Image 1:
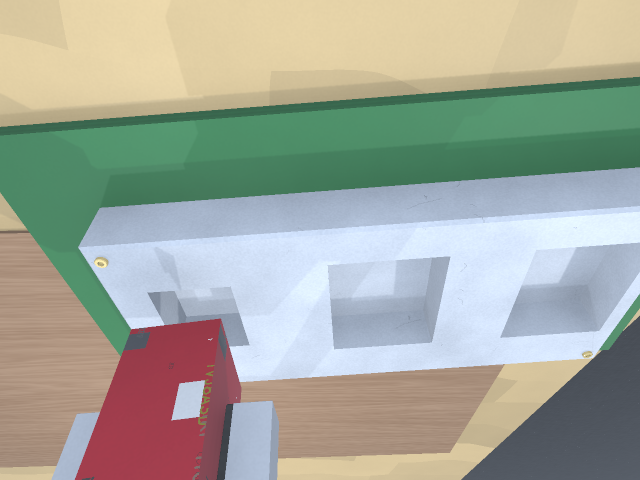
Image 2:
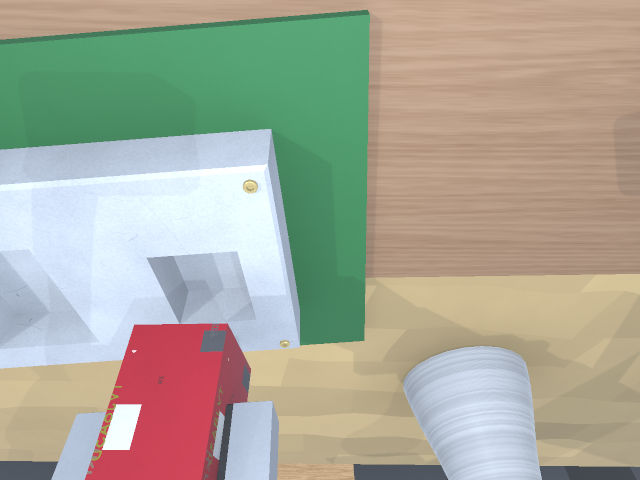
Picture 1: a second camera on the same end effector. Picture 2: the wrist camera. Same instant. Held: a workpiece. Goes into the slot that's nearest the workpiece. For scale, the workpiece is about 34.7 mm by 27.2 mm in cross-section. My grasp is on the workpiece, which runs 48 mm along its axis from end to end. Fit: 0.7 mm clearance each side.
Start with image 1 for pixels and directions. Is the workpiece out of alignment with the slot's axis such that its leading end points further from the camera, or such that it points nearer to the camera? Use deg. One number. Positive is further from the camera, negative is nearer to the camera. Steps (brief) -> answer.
Leading end at [190, 360]
30 mm back along its center line: [172, 450]
If it were straight, that would be at [170, 458]
The difference has a component of 6.7 px nearer to the camera
At about 1.39 px/mm, that's 6.7 / 1.39 = 4.8 mm
Its rear end leans asin(4.8 / 30) = 9° that way, so its leading end points further from the camera
So: +9
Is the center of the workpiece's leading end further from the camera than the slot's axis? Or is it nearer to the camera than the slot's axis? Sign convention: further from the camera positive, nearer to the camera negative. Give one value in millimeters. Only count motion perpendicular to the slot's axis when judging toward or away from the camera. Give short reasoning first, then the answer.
Image 1: leading end at [190, 360], slot at [202, 321]
Image 2: leading end at [198, 349], slot at [206, 291]
Let g be the gap along the axis, d the offset away from image 1's camera, and s the offset to the right in image 1
s ≈ -1.2 mm
In image 1 it looks 13.2 mm out along the axis: 0.82 g + 0.57 d = 13.2
In image 2 it looks 18.2 mm out along the axis: 0.78 g - 0.63 d = 18.2
Solving: g = 19.4 mm, d = -4.8 mm
So: -4.8
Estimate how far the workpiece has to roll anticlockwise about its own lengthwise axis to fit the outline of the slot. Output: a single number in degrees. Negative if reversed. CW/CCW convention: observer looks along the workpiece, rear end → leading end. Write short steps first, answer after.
Across its leading end, its midline runs from [148, 366] to [232, 355]
Matched to the slot, that would run from [148, 366] to [232, 355]
So it's rolled about 0°
So: 0
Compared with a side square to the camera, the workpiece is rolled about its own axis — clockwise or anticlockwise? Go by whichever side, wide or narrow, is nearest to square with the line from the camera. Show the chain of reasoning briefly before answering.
Across its leading end, its midline runs from [148, 366] to [232, 355]
Square to the camera, that would run from [147, 355] to [232, 365]
So it's rolled about 21° anticlockwise
So: anticlockwise
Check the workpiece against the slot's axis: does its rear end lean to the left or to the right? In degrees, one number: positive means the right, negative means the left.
0
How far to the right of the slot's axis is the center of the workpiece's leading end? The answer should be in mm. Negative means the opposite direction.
-1.2
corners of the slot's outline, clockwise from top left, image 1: [147, 292], [230, 286], [249, 345], [178, 350]
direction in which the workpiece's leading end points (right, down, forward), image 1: [-0.09, -0.56, 0.82]
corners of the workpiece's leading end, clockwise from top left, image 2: [134, 324], [227, 323], [251, 369], [174, 369]
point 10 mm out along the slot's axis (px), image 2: [201, 315]
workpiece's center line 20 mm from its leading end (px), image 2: [184, 414]
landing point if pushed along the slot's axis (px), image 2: [207, 300]
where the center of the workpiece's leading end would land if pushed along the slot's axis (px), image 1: [200, 312]
